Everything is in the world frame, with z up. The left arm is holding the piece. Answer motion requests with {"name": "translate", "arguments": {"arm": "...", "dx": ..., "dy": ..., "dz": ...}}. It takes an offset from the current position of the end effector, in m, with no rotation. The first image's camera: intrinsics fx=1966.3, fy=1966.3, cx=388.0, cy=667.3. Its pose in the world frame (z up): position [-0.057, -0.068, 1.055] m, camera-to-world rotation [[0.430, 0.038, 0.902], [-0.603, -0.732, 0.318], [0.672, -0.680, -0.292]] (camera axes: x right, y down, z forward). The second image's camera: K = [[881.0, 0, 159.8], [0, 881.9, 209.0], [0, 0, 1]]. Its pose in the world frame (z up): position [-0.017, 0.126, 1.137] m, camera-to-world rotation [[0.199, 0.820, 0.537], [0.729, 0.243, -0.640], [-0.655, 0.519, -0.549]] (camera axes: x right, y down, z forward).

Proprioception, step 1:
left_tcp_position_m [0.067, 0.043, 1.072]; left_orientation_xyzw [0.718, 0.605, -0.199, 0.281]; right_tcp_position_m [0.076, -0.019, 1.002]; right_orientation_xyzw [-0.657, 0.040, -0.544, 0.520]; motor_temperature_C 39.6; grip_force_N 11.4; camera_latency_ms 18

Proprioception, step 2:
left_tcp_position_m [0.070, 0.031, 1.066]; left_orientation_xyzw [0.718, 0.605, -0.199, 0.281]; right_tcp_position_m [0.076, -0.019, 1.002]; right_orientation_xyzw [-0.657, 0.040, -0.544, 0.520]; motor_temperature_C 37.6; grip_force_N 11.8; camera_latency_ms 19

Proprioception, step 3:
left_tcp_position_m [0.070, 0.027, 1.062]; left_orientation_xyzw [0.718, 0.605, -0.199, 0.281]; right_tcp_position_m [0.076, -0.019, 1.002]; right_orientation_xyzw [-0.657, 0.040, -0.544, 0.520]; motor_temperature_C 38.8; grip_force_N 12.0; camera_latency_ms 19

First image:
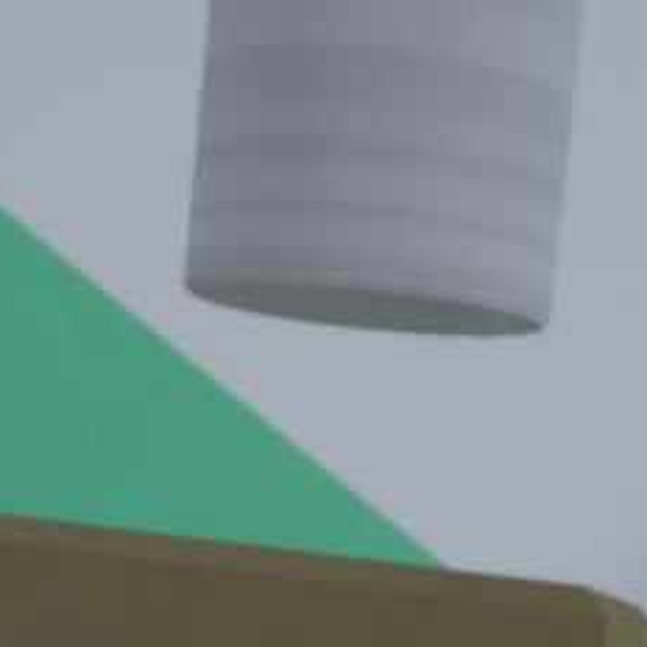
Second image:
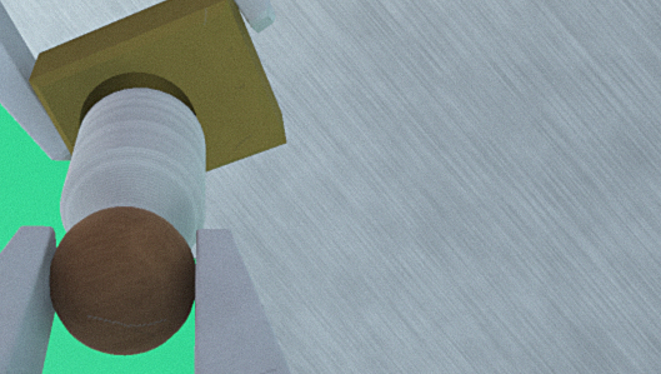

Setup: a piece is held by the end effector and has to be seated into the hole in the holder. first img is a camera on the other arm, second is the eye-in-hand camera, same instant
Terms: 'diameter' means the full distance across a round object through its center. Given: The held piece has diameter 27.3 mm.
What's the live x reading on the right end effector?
0.076
